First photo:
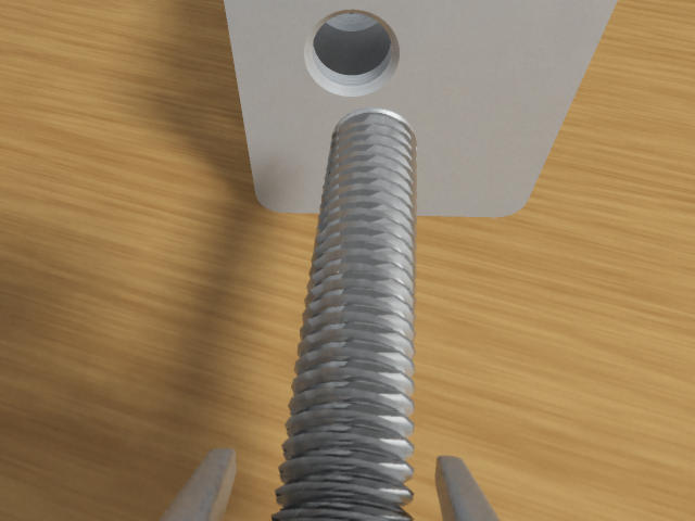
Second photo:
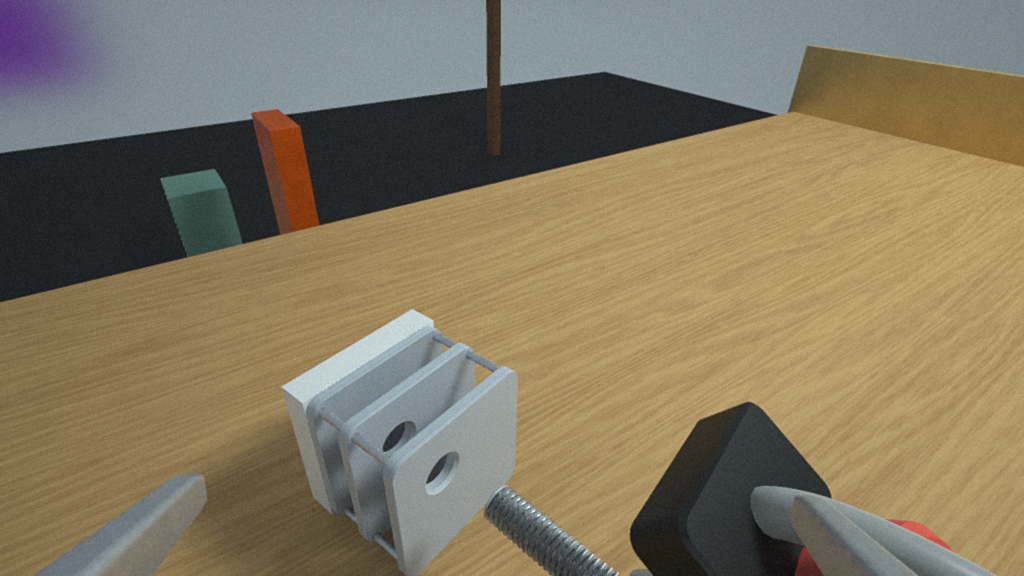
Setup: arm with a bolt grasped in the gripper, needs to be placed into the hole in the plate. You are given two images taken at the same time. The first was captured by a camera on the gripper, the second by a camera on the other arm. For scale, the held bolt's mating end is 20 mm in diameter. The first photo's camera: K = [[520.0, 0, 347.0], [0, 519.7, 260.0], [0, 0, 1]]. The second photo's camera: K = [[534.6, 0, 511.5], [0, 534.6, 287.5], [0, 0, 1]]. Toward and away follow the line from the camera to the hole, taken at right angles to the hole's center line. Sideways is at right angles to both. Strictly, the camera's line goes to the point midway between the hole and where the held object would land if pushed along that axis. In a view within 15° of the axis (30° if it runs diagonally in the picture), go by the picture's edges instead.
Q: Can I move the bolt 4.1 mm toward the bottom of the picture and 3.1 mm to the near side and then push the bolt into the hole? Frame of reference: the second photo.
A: Not yet. Swing the bolt's rear end 4 deg toward the top of the picture and 3 deg to the far side, pivoting on its leading end. Then make that move, and push it straight in.
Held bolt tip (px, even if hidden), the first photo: [374, 140]
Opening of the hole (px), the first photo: [351, 56]
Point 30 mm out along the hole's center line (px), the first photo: [351, 130]
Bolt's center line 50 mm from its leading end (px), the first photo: [358, 331]
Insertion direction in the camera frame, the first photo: [0.00, -0.81, 0.59]
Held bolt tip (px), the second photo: [496, 501]
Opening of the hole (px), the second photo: [443, 473]
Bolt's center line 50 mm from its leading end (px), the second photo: [575, 567]
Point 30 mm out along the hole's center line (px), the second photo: [486, 504]
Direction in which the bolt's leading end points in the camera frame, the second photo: [-0.73, -0.37, 0.57]
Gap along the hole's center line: 32.4 mm
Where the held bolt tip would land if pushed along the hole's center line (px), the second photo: [449, 467]
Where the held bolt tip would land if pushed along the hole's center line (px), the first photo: [370, 59]

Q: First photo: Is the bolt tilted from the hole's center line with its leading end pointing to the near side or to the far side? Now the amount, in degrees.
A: Far side, 1 deg
